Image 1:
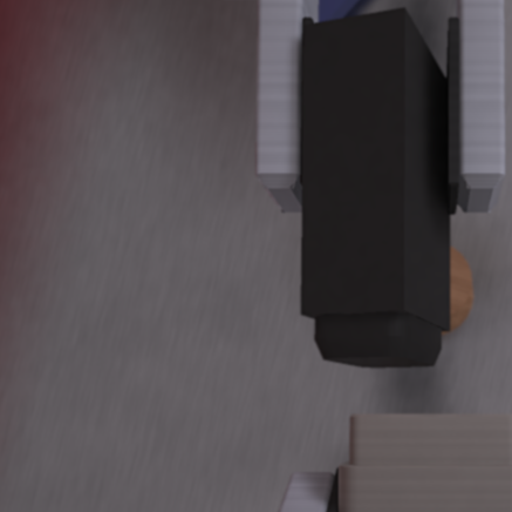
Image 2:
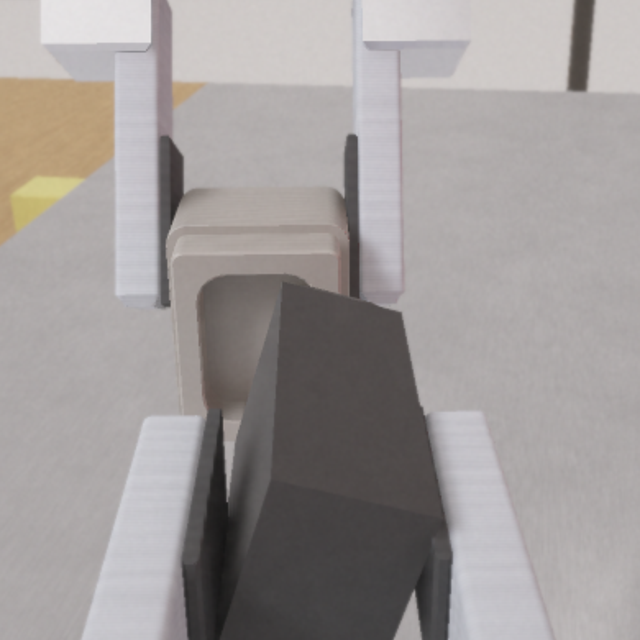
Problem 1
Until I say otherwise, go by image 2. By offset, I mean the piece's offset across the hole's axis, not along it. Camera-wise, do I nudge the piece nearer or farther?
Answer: farther
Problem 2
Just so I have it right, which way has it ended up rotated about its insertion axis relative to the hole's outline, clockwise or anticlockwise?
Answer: Clockwise
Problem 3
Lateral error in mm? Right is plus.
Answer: 8.4 mm
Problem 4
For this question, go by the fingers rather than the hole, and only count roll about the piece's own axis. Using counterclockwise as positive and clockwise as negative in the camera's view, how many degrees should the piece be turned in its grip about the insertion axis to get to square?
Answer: +16.5°
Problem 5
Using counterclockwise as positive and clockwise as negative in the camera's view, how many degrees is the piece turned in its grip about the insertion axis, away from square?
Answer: -16.5°
